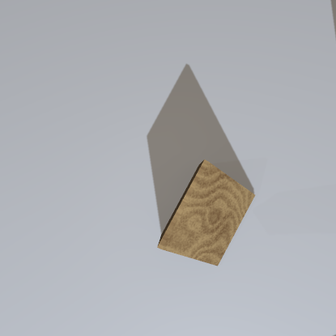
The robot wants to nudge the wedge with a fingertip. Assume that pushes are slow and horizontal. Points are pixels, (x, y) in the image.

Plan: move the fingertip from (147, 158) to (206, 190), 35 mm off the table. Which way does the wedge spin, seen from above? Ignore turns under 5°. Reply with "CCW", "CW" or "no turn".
CW
